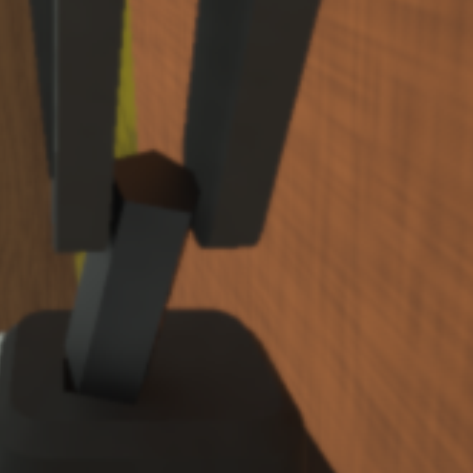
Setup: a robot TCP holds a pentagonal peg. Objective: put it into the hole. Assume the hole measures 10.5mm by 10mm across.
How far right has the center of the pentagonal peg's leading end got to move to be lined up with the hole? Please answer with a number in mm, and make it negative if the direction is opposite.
-0.6

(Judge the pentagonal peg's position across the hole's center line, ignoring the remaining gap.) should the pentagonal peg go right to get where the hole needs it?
no

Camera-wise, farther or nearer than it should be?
Nearer

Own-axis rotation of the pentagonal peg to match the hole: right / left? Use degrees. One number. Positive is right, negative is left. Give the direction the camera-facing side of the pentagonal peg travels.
-13

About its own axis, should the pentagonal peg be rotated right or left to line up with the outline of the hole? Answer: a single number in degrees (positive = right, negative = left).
-13

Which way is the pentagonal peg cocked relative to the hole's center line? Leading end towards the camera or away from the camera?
Away

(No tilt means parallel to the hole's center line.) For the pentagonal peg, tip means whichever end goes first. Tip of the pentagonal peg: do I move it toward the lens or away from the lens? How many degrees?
Toward the lens, 20°

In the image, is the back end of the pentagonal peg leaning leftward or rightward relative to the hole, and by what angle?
Rightward, 11°

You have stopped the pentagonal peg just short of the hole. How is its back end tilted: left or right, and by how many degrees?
Right, 11°
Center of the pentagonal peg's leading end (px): x=107, y=365
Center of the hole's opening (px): x=101, y=374
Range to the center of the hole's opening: 8.9 cm
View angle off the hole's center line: 59 degrees
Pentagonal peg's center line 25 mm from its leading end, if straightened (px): x=106, y=142
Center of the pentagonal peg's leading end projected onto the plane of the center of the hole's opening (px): x=107, y=384
